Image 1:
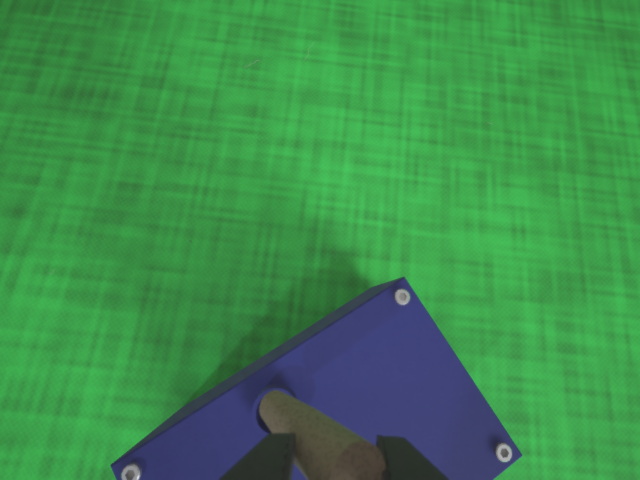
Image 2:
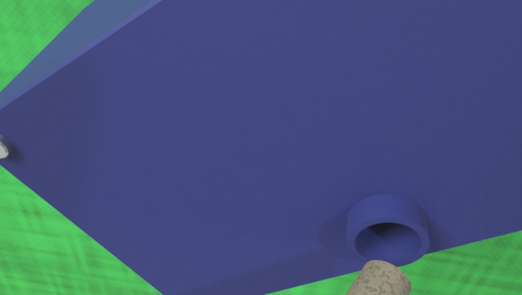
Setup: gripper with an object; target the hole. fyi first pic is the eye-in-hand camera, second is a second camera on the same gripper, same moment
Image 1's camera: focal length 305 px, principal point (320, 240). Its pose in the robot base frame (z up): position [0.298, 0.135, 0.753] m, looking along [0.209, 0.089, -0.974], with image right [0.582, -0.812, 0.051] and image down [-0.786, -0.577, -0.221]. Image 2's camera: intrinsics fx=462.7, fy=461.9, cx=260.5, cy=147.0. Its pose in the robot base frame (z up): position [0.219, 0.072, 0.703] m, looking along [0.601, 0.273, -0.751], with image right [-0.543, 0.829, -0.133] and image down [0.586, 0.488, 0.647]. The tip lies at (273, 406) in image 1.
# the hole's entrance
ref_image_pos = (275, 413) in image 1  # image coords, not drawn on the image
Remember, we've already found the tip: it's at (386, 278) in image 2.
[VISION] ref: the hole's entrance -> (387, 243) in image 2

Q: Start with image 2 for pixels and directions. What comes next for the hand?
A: Tilt the object's rear end 24 degrees right and 6 degrees away from the camera, pivoting on its tip. Move the object 0.7 mm right and 3.3 mm toward the camera. Then slide it straight in.
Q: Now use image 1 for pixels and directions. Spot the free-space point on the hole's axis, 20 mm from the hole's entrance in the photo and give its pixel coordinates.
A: (267, 439)
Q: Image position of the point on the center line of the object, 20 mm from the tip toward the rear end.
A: (301, 430)
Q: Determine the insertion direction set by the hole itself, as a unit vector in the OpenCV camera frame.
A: [-0.05, 0.22, 0.97]
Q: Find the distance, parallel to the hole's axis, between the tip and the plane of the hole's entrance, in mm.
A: 5.1 mm
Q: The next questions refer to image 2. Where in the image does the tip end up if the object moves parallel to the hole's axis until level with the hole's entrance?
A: (384, 255)
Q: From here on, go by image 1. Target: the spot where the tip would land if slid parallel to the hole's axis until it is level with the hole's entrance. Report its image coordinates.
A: (275, 401)
